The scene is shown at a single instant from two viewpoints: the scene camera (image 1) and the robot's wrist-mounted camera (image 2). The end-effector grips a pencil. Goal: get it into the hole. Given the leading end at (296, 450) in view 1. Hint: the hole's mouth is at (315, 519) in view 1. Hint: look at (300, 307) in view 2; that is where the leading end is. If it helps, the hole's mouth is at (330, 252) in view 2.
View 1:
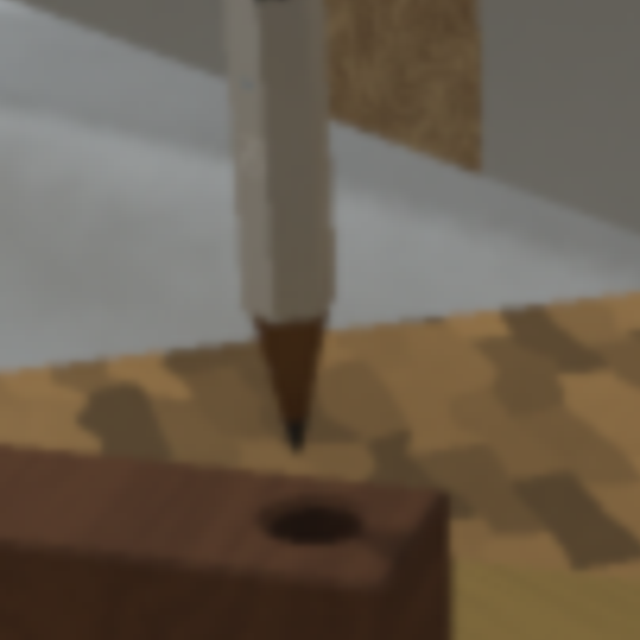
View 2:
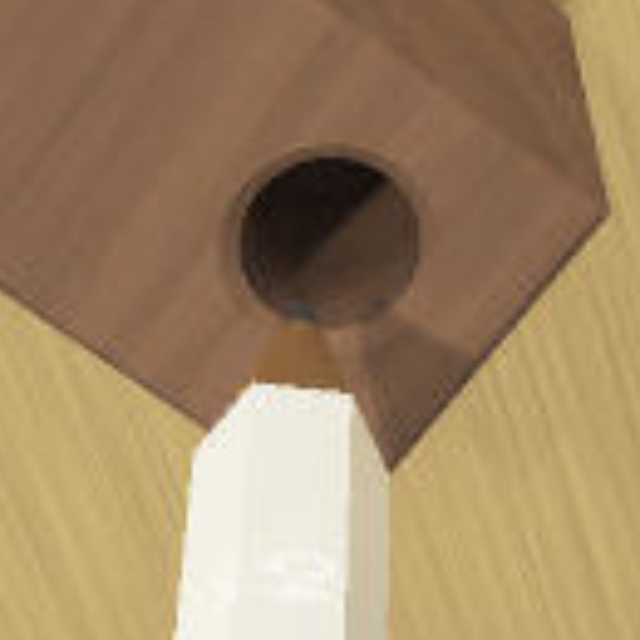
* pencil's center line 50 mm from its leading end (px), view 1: (275, 33)
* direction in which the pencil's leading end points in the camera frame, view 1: [0.08, 0.91, 0.41]
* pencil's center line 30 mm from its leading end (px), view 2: (285, 575)
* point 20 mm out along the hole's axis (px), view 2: (333, 391)
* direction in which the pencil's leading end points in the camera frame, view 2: [0.06, -0.63, 0.77]
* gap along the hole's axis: 8.8 mm
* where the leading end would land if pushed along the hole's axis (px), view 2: (299, 249)
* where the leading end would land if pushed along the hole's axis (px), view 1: (299, 521)

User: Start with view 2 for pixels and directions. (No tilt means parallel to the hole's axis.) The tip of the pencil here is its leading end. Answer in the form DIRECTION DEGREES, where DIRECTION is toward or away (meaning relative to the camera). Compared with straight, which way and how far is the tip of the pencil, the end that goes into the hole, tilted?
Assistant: toward 4

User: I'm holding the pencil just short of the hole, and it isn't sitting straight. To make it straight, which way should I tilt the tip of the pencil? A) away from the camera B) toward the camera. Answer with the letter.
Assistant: A

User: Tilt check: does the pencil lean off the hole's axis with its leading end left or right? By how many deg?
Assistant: right, 2°

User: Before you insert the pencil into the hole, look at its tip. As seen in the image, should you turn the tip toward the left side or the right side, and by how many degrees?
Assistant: The left side, 2 degrees

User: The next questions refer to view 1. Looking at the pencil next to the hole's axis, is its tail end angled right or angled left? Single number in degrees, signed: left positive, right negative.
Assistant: 0

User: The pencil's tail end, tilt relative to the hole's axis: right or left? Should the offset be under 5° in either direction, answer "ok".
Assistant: ok
